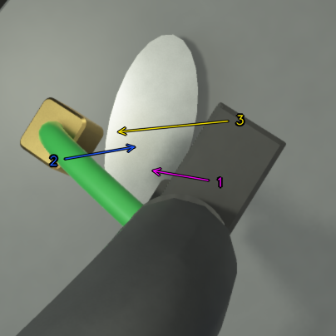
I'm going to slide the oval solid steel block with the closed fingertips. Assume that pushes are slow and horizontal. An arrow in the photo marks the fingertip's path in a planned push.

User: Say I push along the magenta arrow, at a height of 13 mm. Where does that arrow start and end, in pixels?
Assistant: From [208, 180] to [153, 170]

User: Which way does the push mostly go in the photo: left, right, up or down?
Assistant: left

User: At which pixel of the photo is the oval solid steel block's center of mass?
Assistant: [151, 127]

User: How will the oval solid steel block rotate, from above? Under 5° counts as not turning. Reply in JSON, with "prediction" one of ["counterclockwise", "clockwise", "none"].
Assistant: {"prediction": "clockwise"}
